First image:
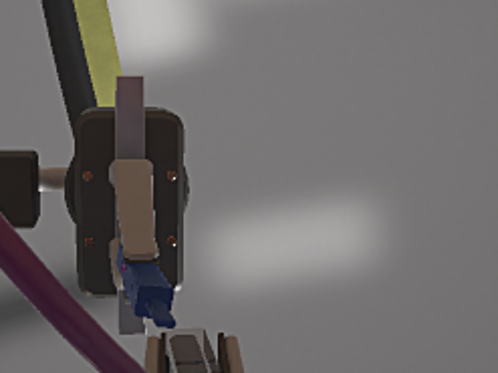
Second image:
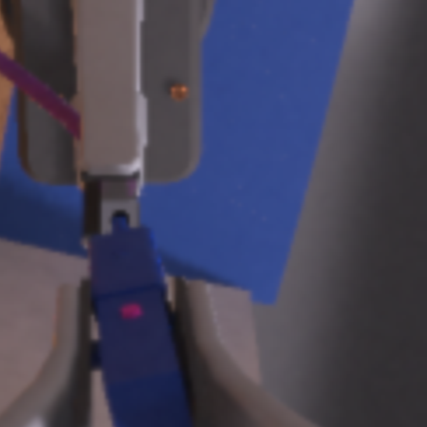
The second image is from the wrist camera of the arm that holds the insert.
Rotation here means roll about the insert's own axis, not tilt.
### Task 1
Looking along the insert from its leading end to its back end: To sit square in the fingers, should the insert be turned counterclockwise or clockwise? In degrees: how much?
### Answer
counterclockwise, 11°
